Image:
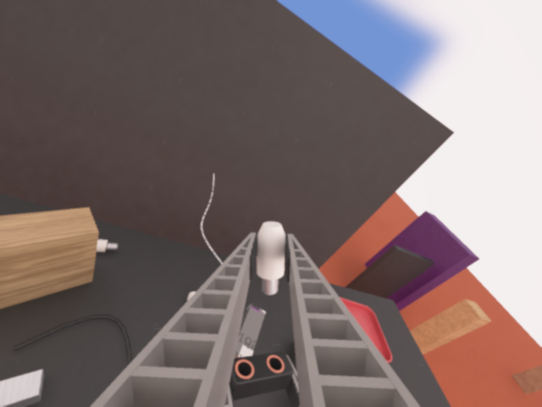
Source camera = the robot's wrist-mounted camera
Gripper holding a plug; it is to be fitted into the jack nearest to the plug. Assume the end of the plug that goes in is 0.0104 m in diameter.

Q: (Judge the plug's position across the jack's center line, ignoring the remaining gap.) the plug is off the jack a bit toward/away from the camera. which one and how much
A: toward, 3.3 mm
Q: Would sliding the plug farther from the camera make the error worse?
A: No
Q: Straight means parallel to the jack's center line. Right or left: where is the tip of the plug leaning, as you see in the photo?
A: right
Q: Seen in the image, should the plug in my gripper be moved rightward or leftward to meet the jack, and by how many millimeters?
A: Rightward, 2.8 mm
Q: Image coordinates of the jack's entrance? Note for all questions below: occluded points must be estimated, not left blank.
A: [244, 368]
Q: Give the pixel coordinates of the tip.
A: [269, 291]
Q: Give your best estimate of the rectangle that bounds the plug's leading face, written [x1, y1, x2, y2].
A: [264, 288, 275, 295]
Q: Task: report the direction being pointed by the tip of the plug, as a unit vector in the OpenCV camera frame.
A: [-0.03, 0.98, 0.22]
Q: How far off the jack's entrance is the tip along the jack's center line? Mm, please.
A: 68.0 mm
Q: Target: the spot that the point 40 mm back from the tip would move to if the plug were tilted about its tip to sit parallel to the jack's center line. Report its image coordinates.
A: [290, 237]
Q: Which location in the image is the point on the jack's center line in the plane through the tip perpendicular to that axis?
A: [274, 290]
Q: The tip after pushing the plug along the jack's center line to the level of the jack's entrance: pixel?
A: [239, 371]
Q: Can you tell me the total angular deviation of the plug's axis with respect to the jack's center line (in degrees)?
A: 17°
